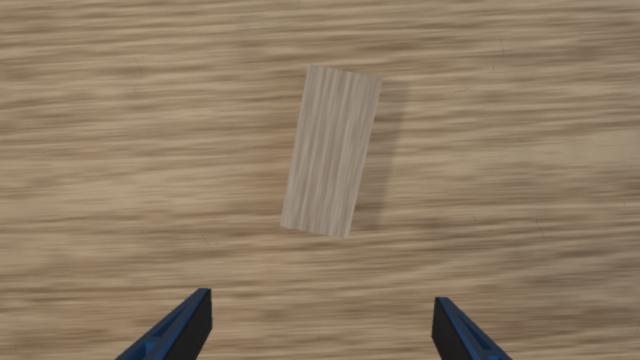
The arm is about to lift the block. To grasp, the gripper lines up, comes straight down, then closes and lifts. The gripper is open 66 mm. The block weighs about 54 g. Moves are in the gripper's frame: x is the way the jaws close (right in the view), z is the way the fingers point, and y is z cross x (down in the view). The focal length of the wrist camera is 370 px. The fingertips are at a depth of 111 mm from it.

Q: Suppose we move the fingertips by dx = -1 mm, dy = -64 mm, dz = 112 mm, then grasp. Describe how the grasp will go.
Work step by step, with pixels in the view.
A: Open fingertips: [268, 97] and [385, 100]
Their height above the table: 14 mm
Way in: clear.
The fingers overlap it by 11 mm from their tips.
Width at the pads: 40 mm
Once gripped, the pads press on it about 5° from head-on.
Weight: about 54 g
Center of mass: [328, 152], 31 mm horizontally from the middle of where it's gripped
The pads can hold that.
Answer: It's held firmly, and lifts cleanly.

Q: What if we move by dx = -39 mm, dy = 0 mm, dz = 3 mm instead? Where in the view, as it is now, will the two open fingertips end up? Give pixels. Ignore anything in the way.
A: [91, 298] and [303, 306]

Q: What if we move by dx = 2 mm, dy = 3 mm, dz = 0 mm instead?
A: [219, 317] and [439, 326]

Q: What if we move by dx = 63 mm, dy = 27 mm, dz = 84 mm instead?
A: [380, 275] and [504, 279]
